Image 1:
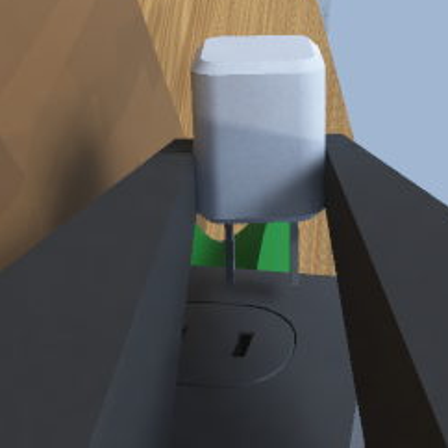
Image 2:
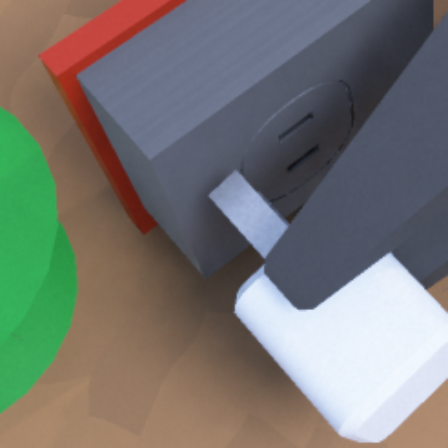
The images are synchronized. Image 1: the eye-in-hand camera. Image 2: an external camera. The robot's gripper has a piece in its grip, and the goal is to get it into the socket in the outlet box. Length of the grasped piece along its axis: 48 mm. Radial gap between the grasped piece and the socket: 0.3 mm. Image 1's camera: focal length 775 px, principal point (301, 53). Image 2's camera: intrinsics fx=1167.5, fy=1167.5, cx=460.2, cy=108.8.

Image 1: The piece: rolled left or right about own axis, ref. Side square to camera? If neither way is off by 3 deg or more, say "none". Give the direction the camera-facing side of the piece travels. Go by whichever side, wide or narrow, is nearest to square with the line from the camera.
none

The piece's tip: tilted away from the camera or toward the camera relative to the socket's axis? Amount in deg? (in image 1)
0 deg

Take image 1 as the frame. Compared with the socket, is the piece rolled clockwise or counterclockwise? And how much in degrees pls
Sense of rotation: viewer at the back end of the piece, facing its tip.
13 deg counterclockwise

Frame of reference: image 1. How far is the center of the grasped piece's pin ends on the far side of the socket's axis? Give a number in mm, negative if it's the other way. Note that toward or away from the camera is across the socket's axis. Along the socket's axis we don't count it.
14.0

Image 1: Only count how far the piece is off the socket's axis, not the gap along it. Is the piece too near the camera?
No

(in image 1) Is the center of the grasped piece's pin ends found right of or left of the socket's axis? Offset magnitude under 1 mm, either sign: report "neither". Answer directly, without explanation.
Right

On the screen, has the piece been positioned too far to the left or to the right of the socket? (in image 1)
It has been positioned too far to the right.
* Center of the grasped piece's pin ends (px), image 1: (262, 282)
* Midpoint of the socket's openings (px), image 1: (207, 340)
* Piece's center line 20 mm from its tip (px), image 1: (260, 188)
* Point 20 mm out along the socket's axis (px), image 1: (203, 239)
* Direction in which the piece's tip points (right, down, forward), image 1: [0.01, 0.97, 0.23]
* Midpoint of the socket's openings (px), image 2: (299, 143)
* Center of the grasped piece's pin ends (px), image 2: (234, 192)
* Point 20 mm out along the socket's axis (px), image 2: (369, 216)
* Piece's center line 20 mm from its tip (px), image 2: (305, 271)
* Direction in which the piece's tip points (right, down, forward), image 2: [-0.68, -0.65, 0.35]
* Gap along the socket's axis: 3.1 mm
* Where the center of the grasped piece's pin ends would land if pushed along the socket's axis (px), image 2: (223, 180)
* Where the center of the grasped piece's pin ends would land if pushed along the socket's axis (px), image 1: (263, 296)
